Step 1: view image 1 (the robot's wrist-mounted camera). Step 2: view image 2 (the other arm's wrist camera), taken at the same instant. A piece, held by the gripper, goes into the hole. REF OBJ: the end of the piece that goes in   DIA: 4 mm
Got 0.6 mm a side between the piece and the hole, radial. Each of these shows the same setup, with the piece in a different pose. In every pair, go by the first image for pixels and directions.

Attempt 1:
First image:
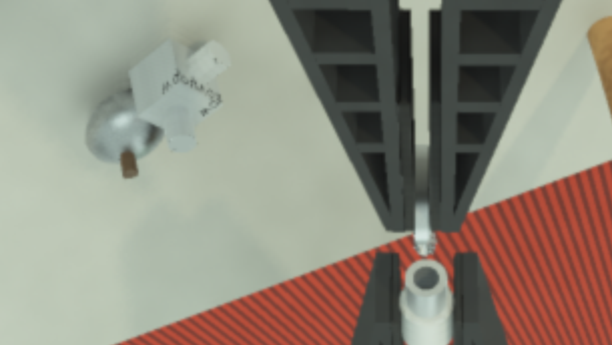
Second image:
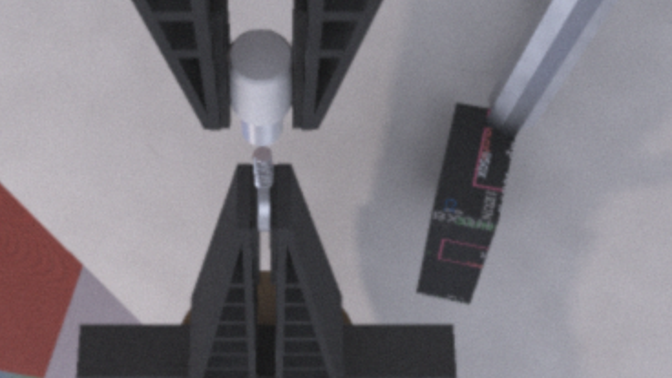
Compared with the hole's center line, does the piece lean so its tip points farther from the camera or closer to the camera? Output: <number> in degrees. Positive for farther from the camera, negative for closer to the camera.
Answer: 0

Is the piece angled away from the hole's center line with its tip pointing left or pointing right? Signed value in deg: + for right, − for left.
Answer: 0

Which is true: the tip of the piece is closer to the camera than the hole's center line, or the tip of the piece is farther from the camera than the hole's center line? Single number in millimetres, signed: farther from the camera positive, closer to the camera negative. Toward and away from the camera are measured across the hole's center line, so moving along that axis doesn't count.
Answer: 0.4
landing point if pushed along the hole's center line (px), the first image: (426,276)

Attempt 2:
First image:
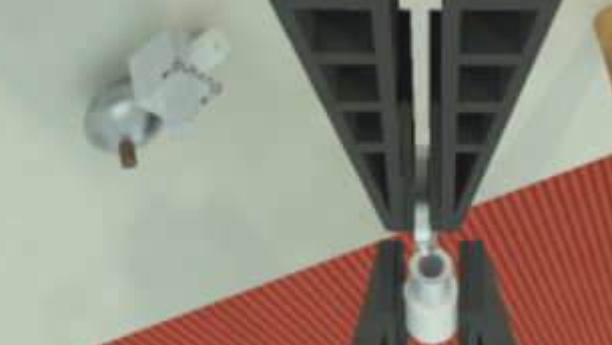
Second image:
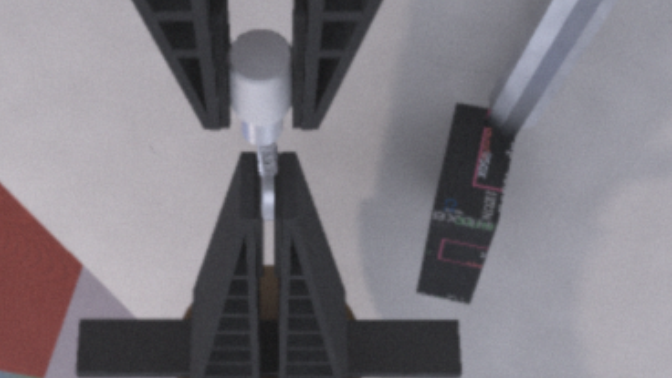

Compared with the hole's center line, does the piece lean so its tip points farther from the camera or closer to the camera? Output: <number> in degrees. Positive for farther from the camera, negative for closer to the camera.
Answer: 0

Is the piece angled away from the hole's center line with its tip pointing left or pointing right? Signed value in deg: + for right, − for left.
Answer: 0

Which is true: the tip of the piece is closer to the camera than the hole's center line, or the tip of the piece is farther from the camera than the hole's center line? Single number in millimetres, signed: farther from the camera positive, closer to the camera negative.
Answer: 0.5
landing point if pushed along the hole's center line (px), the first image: (426,263)

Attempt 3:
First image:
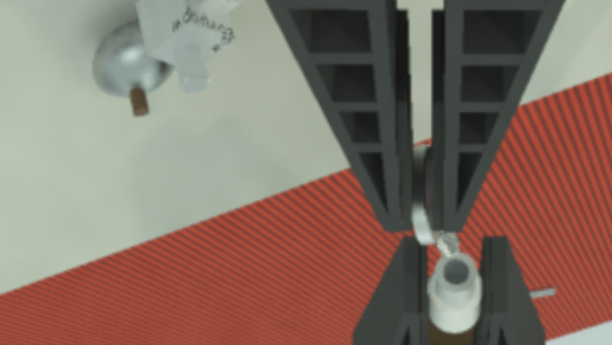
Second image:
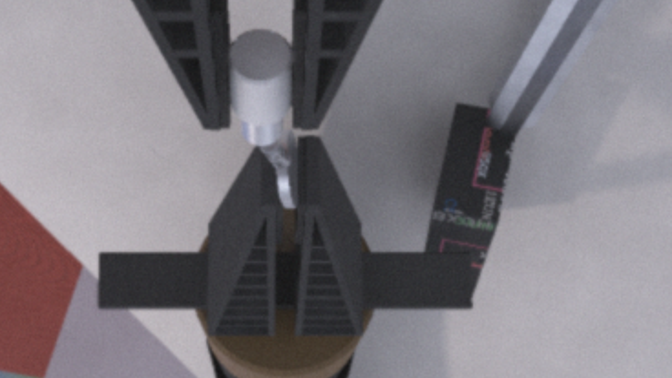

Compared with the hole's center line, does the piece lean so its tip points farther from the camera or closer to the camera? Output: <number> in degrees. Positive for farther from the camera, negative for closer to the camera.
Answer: -10

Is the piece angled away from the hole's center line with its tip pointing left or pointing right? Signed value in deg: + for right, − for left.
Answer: 14

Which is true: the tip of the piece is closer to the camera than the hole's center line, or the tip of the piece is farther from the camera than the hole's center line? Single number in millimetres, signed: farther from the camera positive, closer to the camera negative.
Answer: 1.5
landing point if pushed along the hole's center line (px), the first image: (449,263)

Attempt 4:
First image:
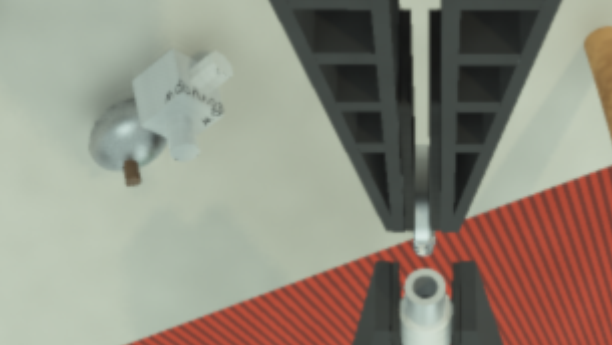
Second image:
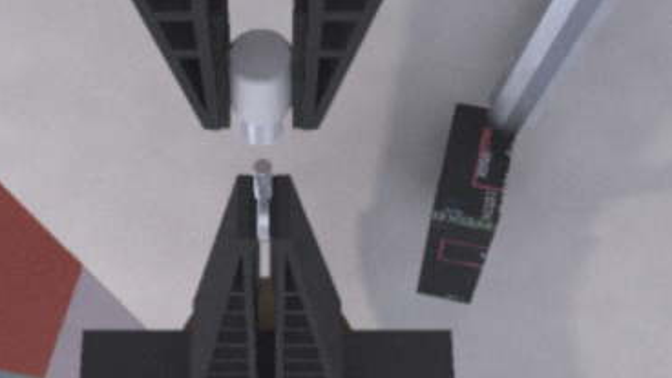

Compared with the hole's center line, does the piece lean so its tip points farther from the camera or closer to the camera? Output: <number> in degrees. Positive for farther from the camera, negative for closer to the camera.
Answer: 0

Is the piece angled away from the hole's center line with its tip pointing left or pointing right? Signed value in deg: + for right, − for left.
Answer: 0

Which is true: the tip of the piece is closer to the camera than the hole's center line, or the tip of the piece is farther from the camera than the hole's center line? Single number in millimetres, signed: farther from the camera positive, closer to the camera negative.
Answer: 0.0
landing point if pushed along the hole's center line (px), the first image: (425,287)

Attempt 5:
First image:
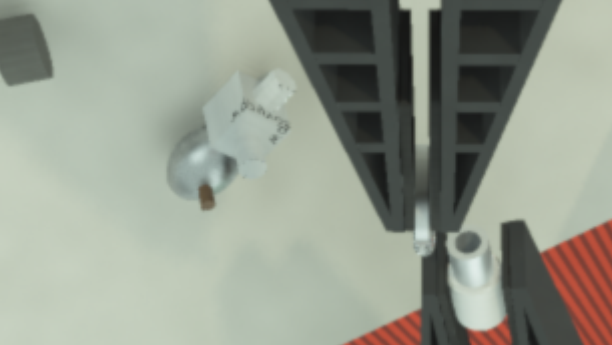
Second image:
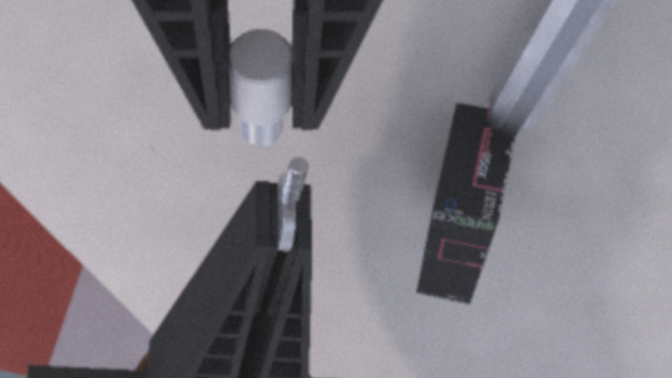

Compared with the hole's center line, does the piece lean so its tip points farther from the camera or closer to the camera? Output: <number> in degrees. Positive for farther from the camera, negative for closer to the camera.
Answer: 7

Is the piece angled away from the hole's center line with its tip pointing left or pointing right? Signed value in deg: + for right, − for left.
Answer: -7

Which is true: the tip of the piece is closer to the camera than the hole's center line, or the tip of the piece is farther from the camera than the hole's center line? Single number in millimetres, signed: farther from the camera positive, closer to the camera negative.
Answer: -3.2
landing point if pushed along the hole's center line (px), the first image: (429,266)

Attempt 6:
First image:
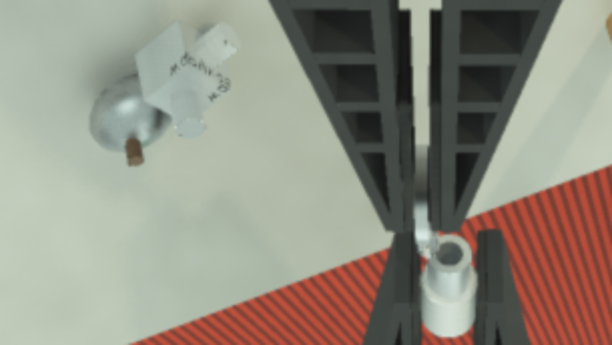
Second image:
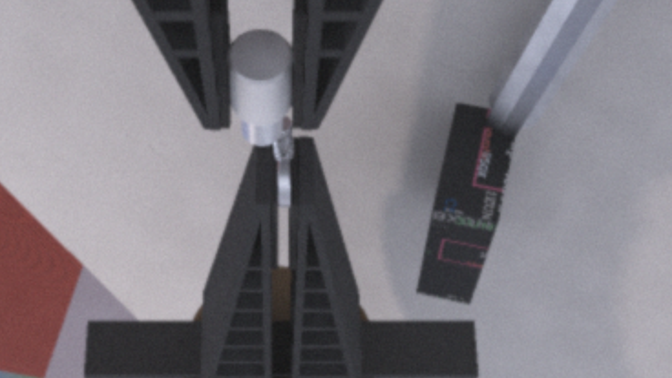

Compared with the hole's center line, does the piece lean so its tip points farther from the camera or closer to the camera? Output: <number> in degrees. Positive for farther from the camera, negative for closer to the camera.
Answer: 0

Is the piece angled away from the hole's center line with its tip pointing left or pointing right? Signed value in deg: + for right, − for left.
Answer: 2

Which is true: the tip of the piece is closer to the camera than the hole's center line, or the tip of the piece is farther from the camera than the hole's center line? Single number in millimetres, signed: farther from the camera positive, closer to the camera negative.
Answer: 0.9
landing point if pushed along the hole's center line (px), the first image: (428,249)
